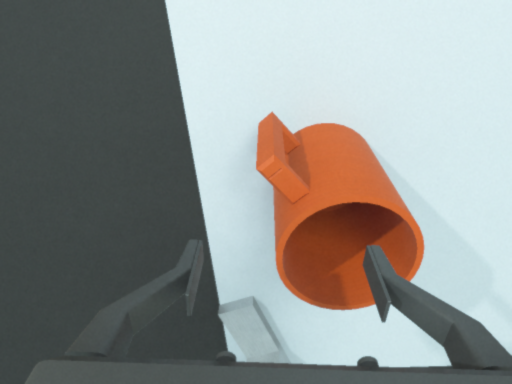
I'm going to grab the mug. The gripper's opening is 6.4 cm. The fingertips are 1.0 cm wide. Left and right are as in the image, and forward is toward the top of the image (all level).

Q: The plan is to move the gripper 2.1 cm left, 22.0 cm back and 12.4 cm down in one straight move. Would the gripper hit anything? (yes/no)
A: yes

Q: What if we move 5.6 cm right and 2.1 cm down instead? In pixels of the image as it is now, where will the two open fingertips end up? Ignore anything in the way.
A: (336, 222) and (481, 226)

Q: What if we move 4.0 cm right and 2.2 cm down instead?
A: (298, 220) and (442, 224)

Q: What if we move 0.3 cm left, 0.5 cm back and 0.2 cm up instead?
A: (196, 262) and (356, 267)

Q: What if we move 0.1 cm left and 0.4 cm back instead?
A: (200, 257) and (359, 262)

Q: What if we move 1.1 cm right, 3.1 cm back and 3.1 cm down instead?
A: (237, 260) and (362, 264)

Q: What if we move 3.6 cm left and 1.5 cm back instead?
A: (120, 276) and (272, 281)

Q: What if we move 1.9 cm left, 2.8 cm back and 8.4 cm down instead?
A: (195, 199) and (296, 202)

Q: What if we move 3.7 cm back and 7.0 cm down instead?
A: (224, 225) and (328, 228)
